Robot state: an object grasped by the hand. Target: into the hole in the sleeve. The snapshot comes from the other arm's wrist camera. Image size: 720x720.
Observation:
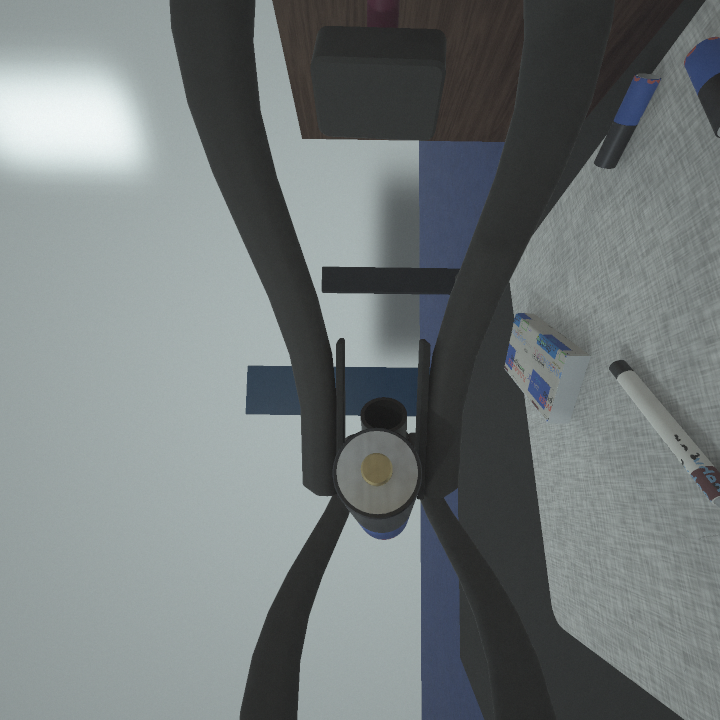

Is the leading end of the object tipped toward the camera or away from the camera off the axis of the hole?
Away
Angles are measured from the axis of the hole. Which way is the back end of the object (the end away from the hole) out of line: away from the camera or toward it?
Toward it
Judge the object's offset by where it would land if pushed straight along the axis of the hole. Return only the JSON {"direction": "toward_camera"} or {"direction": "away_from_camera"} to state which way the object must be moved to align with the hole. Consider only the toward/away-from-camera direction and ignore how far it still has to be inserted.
{"direction": "away_from_camera"}
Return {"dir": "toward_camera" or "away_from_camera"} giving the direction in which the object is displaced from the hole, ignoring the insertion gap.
{"dir": "toward_camera"}
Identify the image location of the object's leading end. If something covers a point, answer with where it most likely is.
(383, 511)
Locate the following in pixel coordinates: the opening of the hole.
(383, 414)
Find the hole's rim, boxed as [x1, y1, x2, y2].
[364, 400, 403, 429]
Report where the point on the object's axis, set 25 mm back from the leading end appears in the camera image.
(380, 496)
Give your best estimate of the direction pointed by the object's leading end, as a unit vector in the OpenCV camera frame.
[0.08, 0.49, 0.87]
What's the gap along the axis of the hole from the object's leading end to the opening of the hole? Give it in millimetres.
7.7 mm
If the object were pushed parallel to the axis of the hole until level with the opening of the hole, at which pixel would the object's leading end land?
(383, 524)
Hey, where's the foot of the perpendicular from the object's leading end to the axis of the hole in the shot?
(383, 400)
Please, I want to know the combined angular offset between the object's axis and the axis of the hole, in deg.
20°
